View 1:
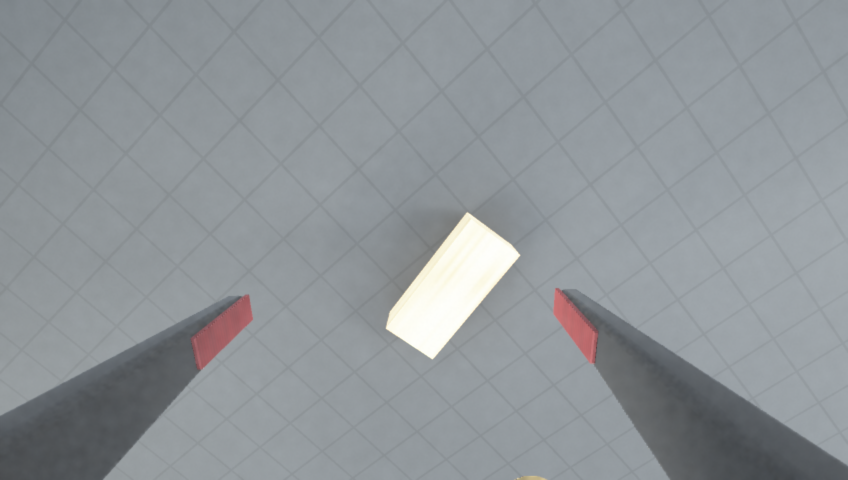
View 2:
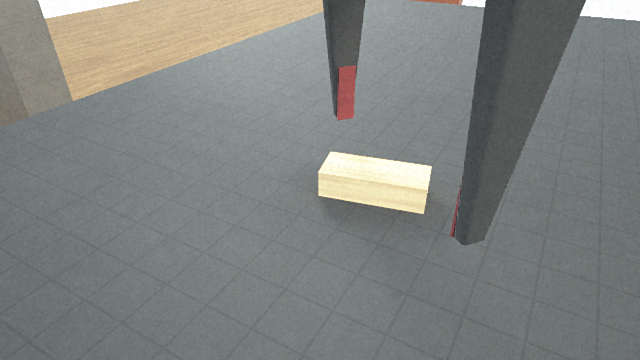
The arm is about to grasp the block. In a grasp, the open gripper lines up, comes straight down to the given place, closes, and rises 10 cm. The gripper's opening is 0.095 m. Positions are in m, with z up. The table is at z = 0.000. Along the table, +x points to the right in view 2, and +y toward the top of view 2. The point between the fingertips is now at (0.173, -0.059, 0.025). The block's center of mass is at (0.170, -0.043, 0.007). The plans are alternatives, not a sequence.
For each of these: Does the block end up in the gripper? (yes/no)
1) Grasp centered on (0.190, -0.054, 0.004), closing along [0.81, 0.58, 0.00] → no
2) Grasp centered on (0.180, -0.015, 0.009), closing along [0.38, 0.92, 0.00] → yes
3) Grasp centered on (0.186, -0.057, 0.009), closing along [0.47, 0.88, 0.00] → yes
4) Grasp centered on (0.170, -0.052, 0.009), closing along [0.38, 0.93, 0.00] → yes
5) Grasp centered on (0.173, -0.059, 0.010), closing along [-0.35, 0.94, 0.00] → yes
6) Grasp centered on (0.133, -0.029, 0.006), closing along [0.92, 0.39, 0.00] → no
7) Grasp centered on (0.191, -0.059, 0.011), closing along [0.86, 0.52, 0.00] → no
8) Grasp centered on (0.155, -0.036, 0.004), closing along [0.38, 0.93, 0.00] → yes
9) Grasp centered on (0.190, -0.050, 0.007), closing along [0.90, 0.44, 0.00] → no
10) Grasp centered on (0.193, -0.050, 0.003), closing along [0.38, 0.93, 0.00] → yes
